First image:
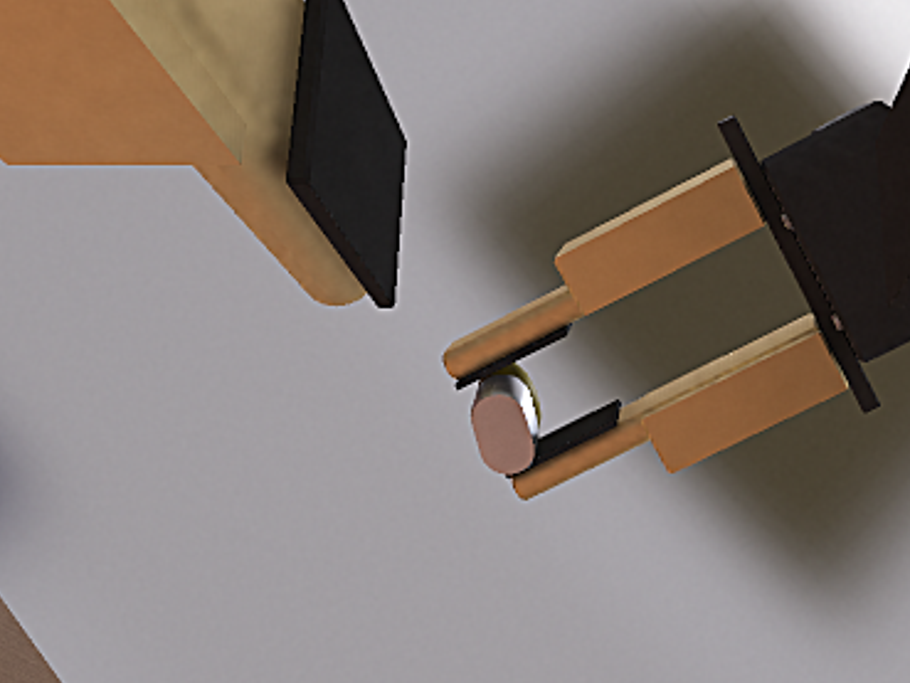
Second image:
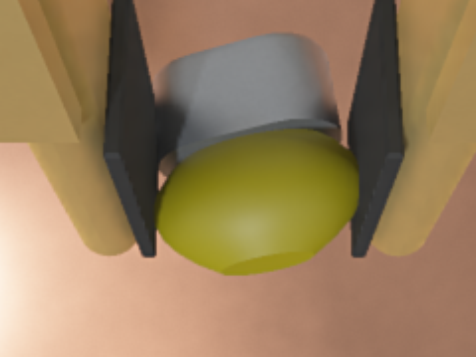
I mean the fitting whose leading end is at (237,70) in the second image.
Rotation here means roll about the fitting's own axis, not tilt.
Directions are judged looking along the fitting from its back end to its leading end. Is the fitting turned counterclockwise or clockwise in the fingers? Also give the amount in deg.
Counterclockwise, 16°
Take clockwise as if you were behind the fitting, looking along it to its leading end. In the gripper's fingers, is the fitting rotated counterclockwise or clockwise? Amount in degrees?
Counterclockwise, 16°
